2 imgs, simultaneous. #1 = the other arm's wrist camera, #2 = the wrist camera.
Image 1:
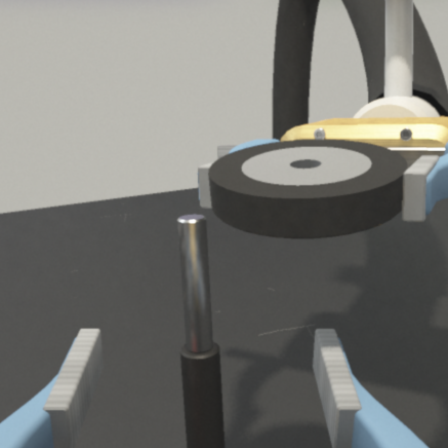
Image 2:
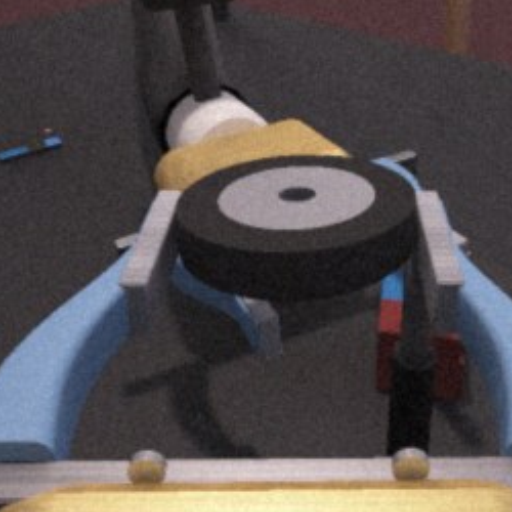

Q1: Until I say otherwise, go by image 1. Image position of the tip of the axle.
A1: (191, 217)

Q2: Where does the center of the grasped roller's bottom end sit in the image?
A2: (306, 200)

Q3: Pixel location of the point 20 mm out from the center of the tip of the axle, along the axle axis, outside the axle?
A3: (187, 149)

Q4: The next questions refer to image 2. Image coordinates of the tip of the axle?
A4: (423, 223)

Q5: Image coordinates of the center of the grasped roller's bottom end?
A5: (298, 237)

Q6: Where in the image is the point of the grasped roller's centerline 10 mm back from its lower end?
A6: (297, 197)

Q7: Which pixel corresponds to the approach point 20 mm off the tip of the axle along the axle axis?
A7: (428, 154)

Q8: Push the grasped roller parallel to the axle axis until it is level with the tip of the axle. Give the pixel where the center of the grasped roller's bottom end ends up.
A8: (298, 253)

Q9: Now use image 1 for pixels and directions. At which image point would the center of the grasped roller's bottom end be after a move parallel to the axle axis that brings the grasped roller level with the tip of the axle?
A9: (306, 214)

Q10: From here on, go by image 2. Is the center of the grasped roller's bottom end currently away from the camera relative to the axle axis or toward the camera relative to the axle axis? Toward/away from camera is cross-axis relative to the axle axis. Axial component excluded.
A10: toward

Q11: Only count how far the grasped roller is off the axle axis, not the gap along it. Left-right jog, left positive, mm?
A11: -30.5 mm

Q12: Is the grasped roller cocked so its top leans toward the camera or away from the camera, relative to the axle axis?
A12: away

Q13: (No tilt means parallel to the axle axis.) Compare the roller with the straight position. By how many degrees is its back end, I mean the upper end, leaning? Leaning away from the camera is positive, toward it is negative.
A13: +9°

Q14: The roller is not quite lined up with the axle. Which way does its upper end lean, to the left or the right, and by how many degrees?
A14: To the left, 3°

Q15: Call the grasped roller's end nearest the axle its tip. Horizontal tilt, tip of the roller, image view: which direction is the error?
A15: Right
